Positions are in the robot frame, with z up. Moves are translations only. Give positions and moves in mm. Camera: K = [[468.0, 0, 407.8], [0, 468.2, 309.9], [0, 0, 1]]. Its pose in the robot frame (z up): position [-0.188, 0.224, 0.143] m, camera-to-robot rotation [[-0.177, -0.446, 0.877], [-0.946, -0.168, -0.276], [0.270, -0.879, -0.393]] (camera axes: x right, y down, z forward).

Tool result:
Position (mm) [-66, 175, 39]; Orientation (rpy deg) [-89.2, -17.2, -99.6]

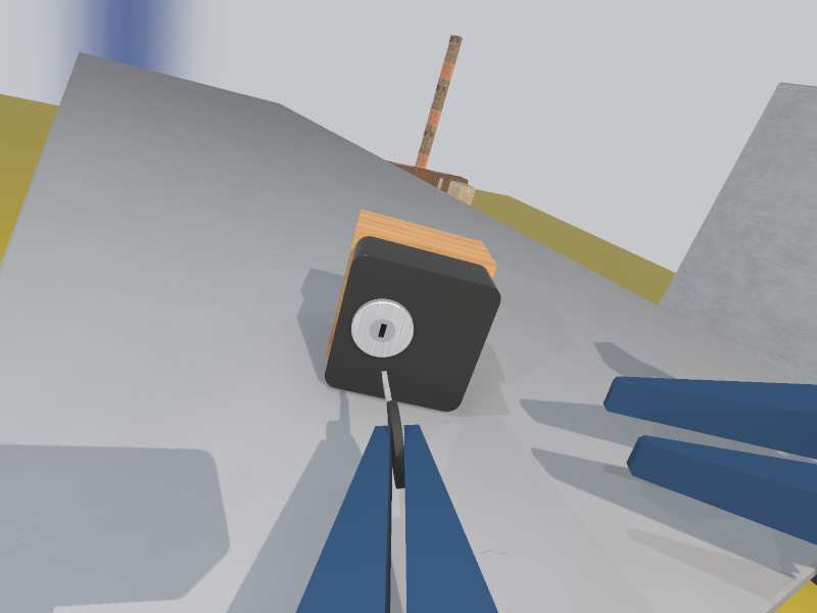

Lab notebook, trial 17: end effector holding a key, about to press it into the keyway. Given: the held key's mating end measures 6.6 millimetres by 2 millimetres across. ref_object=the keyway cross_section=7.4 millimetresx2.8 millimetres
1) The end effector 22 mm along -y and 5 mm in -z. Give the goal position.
[-66, 153, 34]
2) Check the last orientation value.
[-89.2, -17.2, -99.6]
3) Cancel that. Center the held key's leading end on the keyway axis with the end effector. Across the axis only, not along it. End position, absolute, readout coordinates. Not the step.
[-66, 177, 43]
